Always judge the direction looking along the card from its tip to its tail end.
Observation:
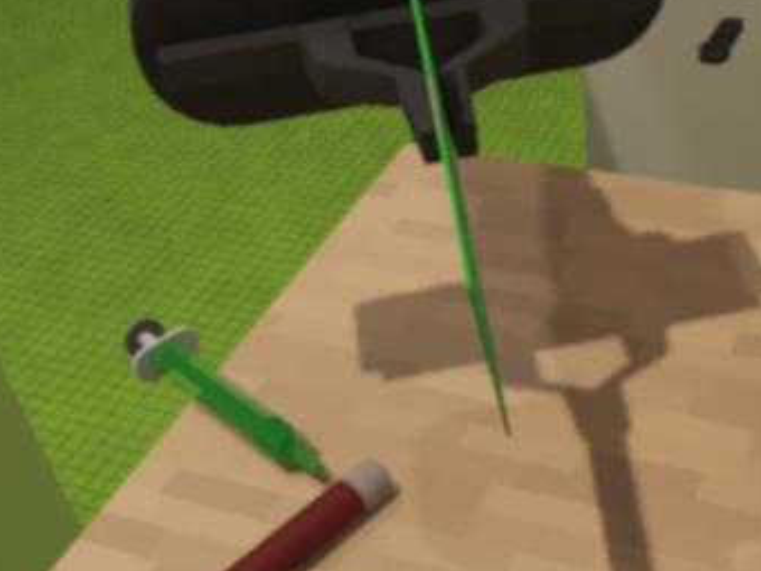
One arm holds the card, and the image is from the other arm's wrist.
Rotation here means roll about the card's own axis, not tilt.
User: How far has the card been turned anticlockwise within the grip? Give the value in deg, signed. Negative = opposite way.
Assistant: 6
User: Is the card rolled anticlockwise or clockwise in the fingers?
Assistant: Anticlockwise
